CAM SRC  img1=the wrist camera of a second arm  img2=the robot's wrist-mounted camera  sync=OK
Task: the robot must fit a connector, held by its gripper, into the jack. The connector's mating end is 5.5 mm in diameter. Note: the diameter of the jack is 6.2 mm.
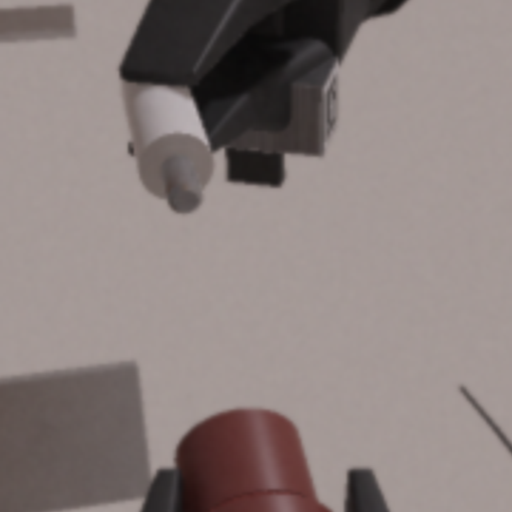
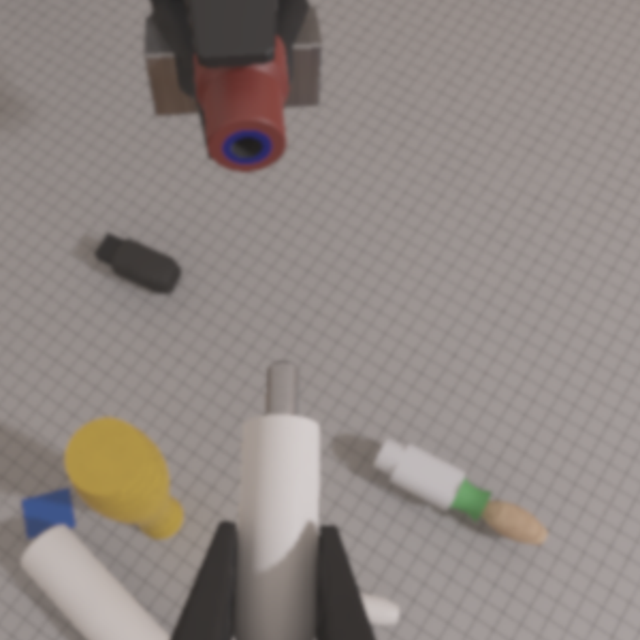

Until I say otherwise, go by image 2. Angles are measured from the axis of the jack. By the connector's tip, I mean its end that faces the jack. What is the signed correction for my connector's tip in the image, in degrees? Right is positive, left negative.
-7°
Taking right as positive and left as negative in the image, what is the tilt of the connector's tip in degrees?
7°
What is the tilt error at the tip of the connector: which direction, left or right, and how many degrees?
Right, 7°
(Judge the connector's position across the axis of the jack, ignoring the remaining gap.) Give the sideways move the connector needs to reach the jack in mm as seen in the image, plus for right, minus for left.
-3.1 mm
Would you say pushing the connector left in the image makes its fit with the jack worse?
No
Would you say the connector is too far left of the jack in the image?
No
